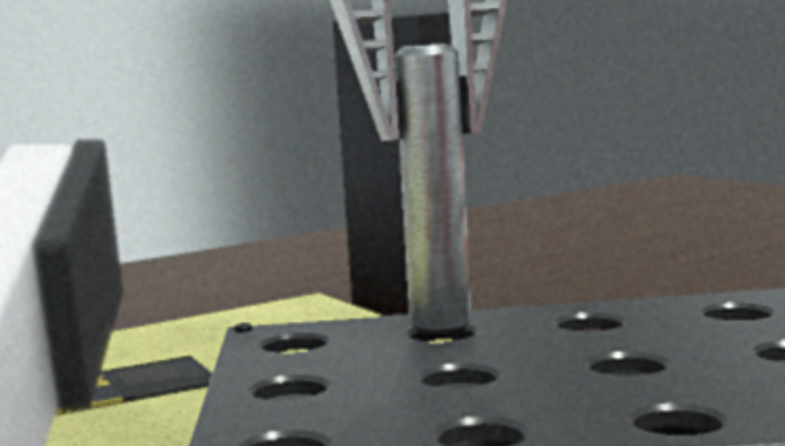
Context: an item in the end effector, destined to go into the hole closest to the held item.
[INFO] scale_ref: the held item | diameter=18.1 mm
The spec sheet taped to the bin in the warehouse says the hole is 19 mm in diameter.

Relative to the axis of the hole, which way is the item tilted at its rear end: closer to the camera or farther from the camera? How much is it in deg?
Closer, 0.1°
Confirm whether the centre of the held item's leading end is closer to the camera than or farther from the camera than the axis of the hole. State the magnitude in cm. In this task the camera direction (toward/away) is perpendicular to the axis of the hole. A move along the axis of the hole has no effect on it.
Can't tell exactly from this view: probably between 0.40 cm closer and 0.60 cm farther. I'd look again from closer, or from another side.
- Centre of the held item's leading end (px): (441, 327)
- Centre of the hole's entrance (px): (442, 332)
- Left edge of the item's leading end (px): (417, 329)
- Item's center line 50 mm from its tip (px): (432, 159)
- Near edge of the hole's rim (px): (442, 340)
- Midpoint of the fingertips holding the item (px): (430, 136)
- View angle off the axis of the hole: 75.0°
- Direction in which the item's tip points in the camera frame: [0.06, 0.98, 0.17]
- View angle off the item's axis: 75.1°
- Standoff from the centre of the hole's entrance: 0.13 cm
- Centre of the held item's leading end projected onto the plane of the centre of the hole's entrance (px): (441, 332)
